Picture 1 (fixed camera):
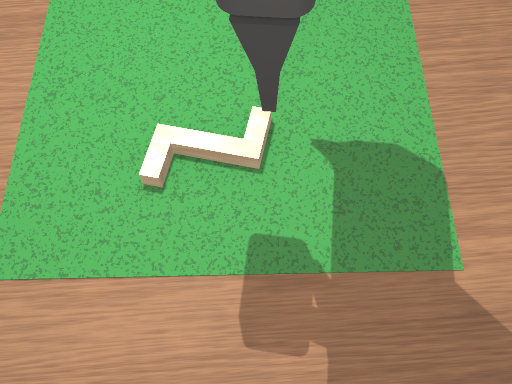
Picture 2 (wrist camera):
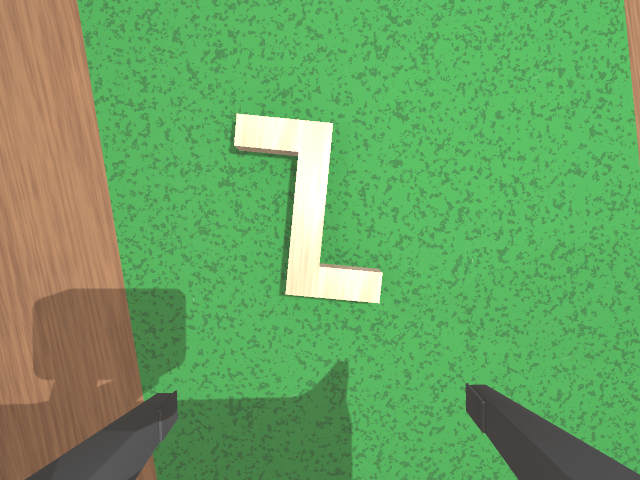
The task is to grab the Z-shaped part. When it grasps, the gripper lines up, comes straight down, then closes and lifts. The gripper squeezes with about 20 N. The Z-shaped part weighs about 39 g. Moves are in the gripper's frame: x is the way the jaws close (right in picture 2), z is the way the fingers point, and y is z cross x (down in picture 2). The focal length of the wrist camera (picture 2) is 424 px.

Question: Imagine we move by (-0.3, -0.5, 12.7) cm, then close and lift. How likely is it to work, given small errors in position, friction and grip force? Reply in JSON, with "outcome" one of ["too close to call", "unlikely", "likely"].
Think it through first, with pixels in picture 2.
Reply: Open fingertips: (239, 306) and (389, 302)
Their height above the table: 1.3 cm
Way in: clear.
The fingers overlap it by 0.6 cm from their tips.
They meet a corner or a slope.
That's too steep for friction to hold.
Answer: {"outcome": "unlikely"}

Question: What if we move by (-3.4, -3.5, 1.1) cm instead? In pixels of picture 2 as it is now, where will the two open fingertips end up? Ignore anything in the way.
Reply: (85, 293) and (356, 286)
